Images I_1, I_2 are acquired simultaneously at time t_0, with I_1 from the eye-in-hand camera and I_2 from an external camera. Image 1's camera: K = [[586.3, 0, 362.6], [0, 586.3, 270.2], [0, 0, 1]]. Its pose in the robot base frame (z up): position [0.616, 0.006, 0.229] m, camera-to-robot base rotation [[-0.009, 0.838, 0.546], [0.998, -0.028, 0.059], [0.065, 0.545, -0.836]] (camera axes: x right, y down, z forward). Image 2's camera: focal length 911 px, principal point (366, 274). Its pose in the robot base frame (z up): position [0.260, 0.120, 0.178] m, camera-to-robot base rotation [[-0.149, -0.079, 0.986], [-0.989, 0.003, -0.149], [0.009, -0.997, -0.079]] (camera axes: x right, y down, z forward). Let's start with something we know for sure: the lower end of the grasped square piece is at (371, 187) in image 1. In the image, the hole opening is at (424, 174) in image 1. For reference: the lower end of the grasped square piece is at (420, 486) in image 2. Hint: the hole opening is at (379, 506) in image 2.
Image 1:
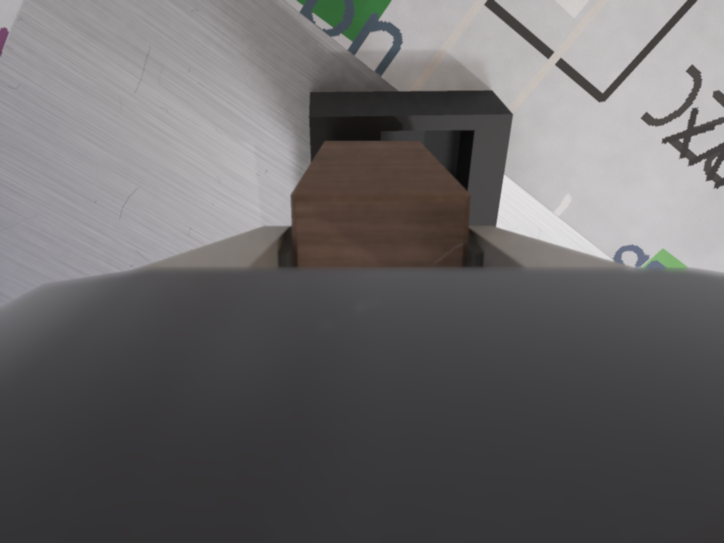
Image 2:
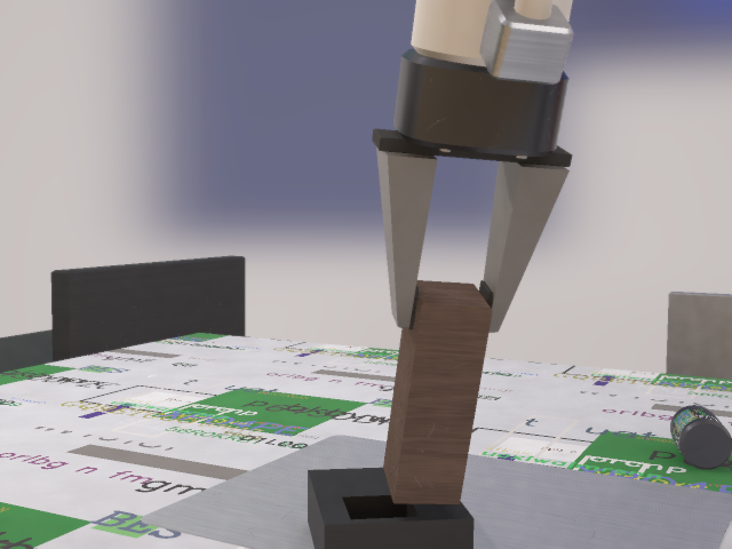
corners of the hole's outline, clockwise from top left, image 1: (380, 131), (474, 129), (465, 213), (378, 215)
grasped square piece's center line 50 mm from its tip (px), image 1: (374, 217)
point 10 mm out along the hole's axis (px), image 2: (380, 487)
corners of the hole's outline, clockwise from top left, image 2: (341, 496), (406, 494), (420, 516), (350, 519)
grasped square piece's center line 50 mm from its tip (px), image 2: (433, 399)
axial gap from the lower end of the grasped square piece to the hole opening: 9.2 mm
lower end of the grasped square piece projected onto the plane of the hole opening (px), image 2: (419, 504)
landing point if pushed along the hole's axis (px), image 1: (370, 177)
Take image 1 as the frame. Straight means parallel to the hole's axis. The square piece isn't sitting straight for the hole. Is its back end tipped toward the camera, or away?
Toward
